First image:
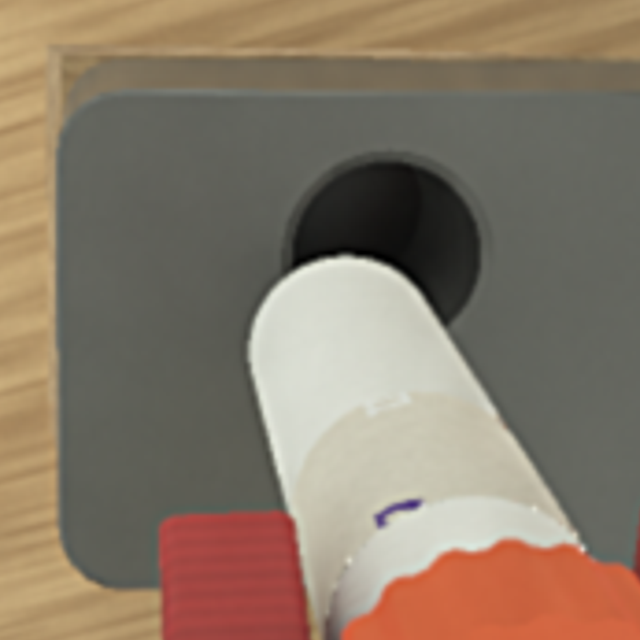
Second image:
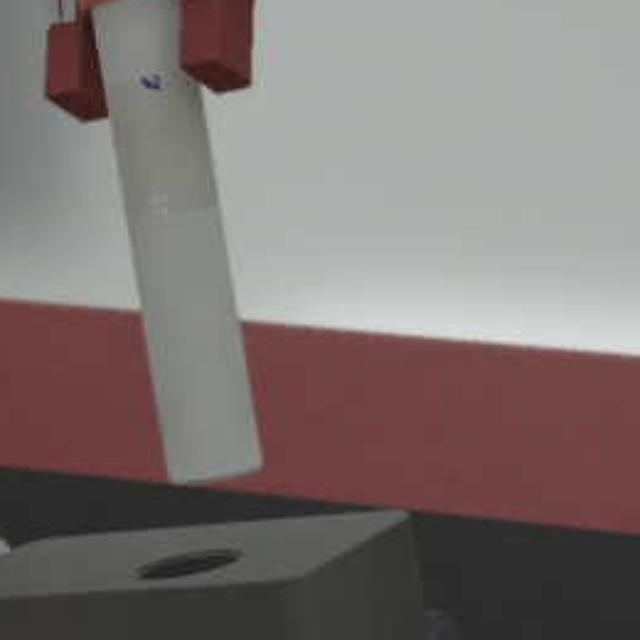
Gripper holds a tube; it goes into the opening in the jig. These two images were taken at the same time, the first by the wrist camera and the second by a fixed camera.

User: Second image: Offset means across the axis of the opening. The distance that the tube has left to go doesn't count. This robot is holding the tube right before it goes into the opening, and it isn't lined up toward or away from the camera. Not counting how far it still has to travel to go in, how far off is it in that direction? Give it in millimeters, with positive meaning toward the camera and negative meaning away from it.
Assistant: -2 mm

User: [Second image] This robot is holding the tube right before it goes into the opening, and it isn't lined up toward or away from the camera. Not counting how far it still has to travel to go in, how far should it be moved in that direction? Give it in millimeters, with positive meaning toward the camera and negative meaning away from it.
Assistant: +2 mm

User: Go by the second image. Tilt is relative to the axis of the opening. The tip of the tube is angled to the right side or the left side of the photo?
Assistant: It is angled to the left side.

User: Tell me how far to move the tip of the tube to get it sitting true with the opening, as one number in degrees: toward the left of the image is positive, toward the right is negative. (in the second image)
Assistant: -2°

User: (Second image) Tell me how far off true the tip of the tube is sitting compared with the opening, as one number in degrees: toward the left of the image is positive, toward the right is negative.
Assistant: 2°

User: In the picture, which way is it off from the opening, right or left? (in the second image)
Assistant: right

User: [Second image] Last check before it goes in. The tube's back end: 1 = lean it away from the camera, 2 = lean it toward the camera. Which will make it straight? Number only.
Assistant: 2

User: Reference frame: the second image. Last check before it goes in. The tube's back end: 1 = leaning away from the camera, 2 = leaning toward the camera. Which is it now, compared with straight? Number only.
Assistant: 1
